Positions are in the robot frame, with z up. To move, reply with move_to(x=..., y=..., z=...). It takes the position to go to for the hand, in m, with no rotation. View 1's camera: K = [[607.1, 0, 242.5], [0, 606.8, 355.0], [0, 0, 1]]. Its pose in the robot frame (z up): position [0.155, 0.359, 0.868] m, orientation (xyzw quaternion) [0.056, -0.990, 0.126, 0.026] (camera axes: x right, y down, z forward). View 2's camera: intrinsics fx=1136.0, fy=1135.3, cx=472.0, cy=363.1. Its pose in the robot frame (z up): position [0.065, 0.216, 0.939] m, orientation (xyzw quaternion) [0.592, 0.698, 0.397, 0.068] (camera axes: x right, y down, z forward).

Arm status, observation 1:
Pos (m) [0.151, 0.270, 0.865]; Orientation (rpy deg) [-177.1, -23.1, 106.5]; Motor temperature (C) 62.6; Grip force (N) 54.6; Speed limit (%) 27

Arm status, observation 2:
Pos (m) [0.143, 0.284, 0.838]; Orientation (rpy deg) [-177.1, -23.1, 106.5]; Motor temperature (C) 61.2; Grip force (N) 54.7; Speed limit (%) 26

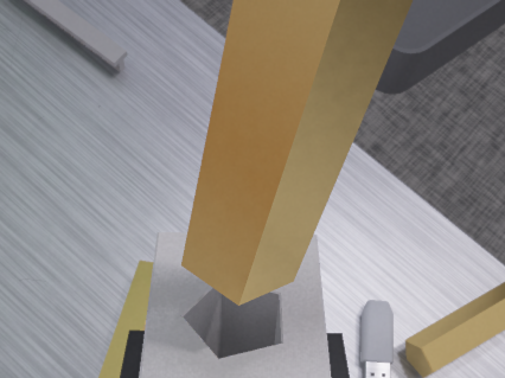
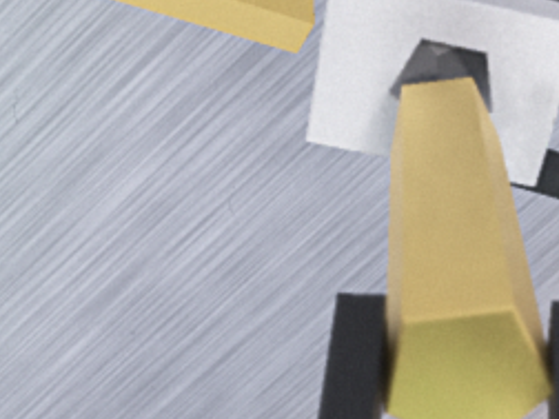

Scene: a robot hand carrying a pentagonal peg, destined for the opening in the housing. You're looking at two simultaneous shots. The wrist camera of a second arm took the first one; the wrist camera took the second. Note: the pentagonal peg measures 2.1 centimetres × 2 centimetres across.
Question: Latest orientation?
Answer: [-177.1, -23.1, 106.5]
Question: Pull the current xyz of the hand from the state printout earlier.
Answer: [0.143, 0.284, 0.838]
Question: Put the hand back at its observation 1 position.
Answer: move_to(x=0.151, y=0.270, z=0.865)
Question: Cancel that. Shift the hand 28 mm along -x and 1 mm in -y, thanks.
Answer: move_to(x=0.115, y=0.283, z=0.838)
